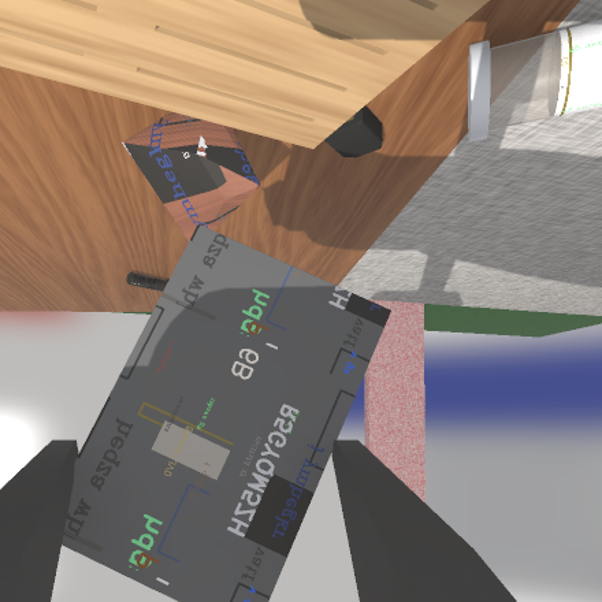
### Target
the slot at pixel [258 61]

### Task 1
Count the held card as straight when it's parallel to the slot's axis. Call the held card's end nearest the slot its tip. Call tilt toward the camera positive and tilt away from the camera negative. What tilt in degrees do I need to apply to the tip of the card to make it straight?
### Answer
+13°
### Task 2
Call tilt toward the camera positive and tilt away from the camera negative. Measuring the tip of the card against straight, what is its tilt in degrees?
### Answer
-13°
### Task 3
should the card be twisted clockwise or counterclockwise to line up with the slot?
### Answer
clockwise
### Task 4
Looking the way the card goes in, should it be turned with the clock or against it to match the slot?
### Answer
With it
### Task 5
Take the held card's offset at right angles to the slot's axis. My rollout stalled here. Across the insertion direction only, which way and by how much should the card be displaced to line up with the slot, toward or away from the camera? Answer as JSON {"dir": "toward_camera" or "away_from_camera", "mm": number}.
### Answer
{"dir": "toward_camera", "mm": 4.6}
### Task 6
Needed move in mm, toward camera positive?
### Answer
4.6 mm
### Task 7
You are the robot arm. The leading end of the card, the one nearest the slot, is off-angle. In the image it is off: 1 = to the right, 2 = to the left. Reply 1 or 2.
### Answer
1
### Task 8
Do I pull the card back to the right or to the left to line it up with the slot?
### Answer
left
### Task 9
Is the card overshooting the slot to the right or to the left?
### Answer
right
